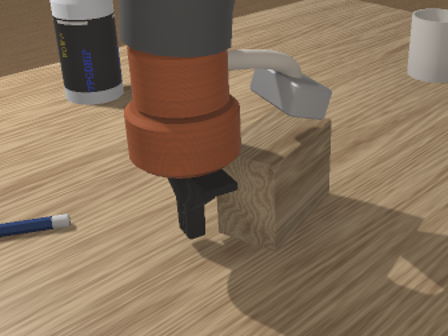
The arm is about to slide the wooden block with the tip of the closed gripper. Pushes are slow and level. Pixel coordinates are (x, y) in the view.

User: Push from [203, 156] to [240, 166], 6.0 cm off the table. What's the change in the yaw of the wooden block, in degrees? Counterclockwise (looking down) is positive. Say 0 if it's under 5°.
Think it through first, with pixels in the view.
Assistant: In the view, it goes mostly right.
The center of mass is at [276, 174]. Projected to the push's height, it's at [276, 150].
The push's line passes below the center of mass.
Pushing right, below the center of mass, turns it counterclockwise.
Answer: 23
